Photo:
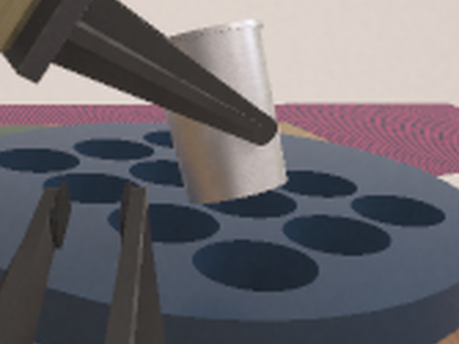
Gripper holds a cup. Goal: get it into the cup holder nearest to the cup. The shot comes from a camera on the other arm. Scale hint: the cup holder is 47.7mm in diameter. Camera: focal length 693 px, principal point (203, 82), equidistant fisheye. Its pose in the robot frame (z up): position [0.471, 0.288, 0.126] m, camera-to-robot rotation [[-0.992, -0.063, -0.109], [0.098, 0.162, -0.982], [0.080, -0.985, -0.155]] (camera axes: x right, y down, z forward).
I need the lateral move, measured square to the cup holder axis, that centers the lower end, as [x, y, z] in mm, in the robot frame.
[-10.5, -5.1, 0.0]
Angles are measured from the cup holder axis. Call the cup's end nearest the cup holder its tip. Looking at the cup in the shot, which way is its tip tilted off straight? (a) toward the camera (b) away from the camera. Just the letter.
a
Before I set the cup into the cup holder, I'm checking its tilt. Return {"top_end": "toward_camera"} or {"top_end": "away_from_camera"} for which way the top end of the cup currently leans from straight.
{"top_end": "away_from_camera"}
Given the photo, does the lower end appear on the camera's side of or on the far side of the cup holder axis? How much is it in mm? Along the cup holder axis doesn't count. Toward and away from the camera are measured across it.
Unclear from this view: somewhere between 10 mm to the camera's side and 1 mm to the far side. A closer look or another angle would help.
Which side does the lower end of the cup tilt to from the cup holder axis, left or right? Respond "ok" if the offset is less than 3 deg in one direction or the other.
right
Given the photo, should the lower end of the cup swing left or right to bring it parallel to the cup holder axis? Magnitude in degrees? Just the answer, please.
18 deg left
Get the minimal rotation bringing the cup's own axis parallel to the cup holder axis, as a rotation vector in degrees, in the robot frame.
[-12, -16, 0]
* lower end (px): (237, 190)
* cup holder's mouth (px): (256, 263)
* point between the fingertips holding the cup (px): (219, 93)
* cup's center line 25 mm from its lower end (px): (222, 121)
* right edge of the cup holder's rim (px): (319, 269)
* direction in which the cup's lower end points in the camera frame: [0.22, 0.98, -0.03]
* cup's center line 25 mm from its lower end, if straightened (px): (244, 121)
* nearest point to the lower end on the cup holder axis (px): (264, 187)
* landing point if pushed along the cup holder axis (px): (230, 268)
